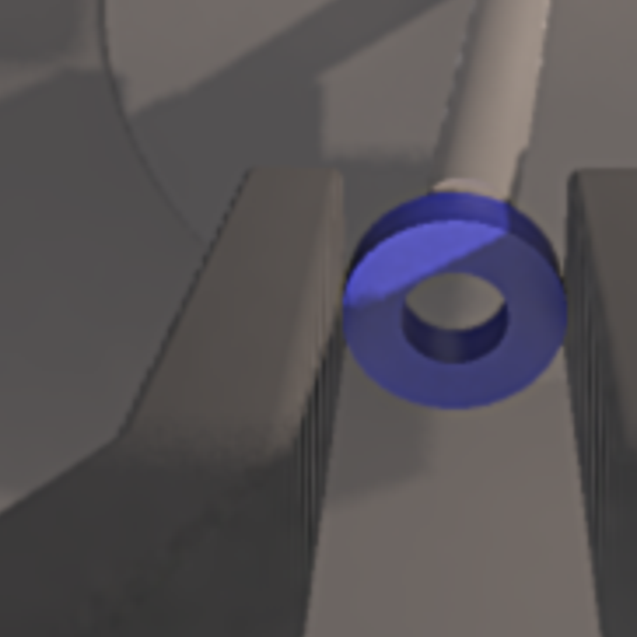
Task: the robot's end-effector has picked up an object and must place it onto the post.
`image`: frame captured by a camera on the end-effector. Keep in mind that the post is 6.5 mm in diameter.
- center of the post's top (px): [467, 217]
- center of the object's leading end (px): [454, 285]
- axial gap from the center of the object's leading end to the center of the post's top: 2 mm
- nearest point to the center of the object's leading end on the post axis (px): [464, 233]
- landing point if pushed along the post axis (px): [458, 269]
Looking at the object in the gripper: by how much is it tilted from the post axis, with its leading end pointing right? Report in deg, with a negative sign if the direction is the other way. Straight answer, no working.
-5.7
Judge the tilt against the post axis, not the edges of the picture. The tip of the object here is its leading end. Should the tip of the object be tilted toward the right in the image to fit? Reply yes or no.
yes
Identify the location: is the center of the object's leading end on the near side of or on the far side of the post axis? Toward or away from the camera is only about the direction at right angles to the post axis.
far side
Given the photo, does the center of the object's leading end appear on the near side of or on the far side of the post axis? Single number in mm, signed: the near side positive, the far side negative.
-5
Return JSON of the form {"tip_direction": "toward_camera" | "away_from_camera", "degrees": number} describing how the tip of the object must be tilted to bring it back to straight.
{"tip_direction": "toward_camera", "degrees": 10.7}
